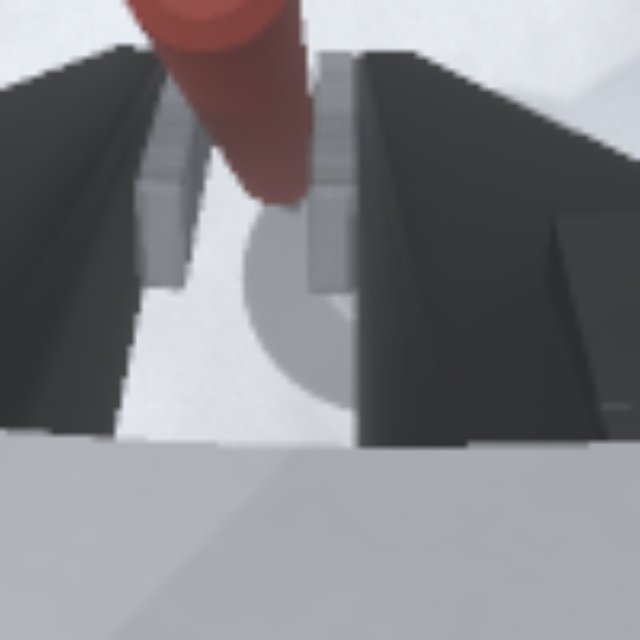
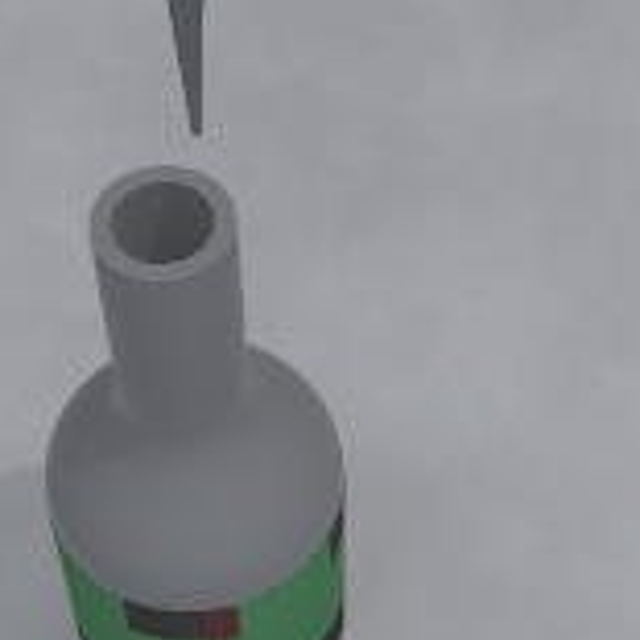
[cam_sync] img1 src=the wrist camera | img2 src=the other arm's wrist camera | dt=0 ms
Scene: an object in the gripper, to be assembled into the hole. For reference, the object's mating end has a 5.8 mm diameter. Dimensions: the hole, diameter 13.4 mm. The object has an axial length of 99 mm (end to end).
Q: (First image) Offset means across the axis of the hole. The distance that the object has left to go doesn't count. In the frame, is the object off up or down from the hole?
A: up
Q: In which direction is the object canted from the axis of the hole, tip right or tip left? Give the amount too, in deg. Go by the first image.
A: 0 deg
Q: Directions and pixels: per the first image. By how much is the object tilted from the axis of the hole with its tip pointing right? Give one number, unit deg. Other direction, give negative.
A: 0
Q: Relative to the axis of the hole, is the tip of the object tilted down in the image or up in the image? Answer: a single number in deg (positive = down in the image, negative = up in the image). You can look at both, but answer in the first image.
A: -1
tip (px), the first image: (294, 208)
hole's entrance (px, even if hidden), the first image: (398, 248)
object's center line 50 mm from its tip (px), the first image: (270, 142)
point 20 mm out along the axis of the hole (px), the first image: (405, 234)
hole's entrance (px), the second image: (162, 222)
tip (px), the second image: (196, 133)
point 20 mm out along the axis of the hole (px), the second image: (149, 118)
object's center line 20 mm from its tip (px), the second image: (185, 8)
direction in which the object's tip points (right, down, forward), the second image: [0.00, 0.58, 0.82]
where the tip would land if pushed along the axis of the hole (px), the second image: (211, 283)
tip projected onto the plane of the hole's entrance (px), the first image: (301, 232)
